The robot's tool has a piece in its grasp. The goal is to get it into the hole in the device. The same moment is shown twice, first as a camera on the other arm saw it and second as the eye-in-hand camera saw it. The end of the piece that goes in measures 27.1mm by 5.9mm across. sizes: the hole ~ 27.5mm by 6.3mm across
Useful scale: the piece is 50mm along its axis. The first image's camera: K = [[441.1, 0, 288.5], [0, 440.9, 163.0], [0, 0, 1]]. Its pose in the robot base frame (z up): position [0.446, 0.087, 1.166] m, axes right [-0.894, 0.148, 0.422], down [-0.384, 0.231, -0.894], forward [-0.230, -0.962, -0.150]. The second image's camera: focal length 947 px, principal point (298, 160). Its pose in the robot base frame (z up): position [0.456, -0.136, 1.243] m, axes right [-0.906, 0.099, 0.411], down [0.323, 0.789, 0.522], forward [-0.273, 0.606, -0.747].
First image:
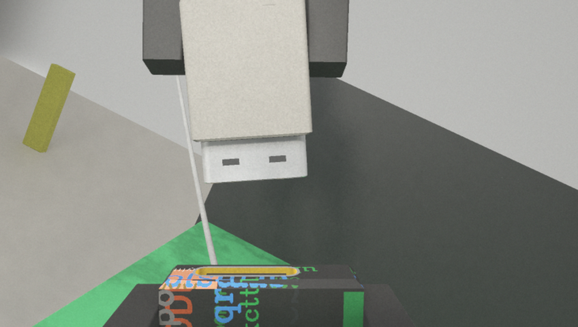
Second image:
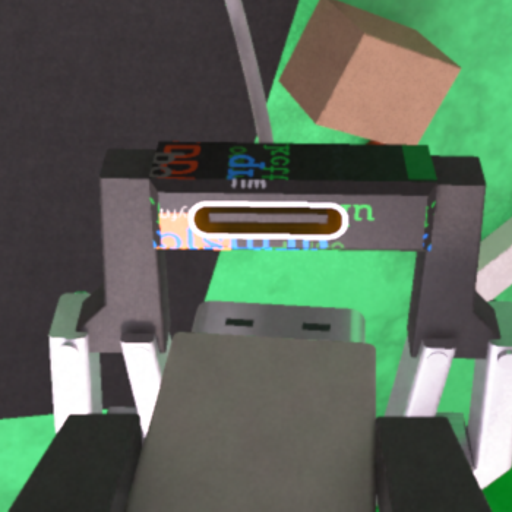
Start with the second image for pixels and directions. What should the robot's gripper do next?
Tilt the piece's rear end 4° to the right, pivoting on its tip. Shift the piece 0.27 cm to the left and 0.18 cm toward the viewer. Then guide it straight in.
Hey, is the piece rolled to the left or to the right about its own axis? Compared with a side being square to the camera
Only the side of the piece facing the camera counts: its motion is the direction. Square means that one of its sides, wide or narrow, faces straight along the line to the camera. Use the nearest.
left
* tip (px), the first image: (256, 179)
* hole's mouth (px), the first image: (246, 271)
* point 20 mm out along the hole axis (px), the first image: (246, 198)
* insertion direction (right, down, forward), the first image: [-0.01, 1.00, 0.10]
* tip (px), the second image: (280, 317)
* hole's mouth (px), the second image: (268, 220)
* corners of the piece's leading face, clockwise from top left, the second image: (197, 298), (365, 308), (363, 336), (198, 326)
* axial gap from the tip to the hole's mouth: 2.56 cm
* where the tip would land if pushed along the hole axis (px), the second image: (282, 229)
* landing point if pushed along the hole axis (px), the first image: (255, 273)
